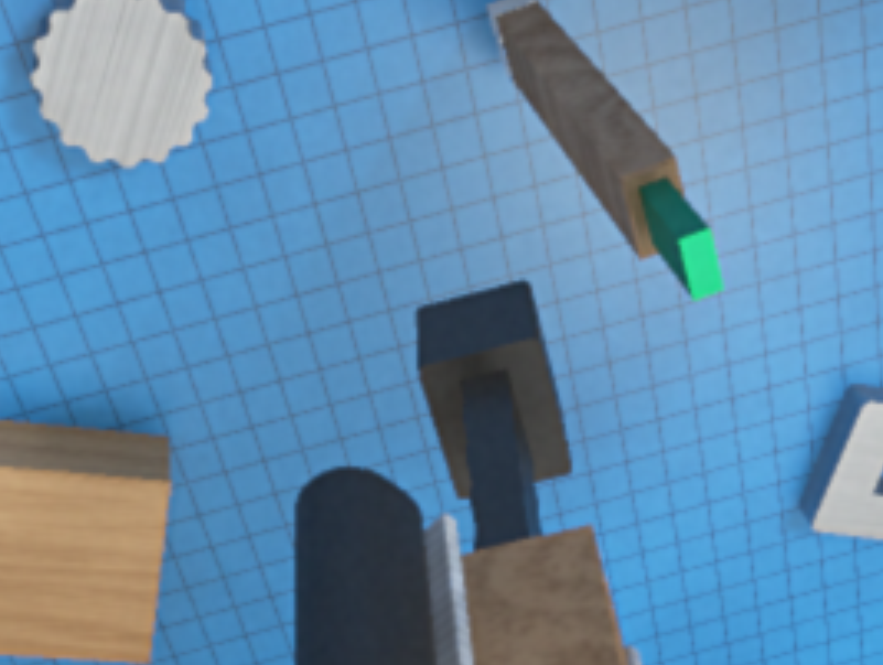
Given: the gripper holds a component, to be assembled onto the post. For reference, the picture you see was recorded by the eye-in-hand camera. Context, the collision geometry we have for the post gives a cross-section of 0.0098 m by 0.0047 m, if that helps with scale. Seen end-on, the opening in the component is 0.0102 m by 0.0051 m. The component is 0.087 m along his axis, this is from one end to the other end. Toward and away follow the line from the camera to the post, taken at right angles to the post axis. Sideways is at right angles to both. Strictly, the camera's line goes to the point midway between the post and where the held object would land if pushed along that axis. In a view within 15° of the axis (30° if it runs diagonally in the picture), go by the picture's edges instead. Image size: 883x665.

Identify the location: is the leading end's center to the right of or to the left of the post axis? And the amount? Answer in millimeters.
32.1 mm left
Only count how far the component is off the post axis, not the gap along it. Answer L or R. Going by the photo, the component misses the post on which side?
L
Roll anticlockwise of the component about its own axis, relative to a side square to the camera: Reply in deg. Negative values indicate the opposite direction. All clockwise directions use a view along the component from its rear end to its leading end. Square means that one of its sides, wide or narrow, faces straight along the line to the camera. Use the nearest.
8
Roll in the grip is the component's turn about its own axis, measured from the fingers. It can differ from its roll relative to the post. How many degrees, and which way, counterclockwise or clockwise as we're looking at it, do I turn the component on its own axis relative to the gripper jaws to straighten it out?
31 degrees counterclockwise
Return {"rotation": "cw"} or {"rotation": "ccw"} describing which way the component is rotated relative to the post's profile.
{"rotation": "cw"}
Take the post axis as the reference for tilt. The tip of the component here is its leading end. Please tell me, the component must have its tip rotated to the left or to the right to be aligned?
To the left.
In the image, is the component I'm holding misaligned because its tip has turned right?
Yes
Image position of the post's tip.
[702, 265]
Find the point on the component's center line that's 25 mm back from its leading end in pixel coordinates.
[500, 453]
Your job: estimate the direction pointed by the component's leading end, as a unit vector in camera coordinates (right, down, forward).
[-0.04, -0.61, 0.79]
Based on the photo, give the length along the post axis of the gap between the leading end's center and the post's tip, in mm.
2.0
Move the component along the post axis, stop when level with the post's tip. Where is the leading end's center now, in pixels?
[487, 353]
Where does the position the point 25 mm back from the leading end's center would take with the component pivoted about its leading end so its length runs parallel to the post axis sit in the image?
[527, 444]
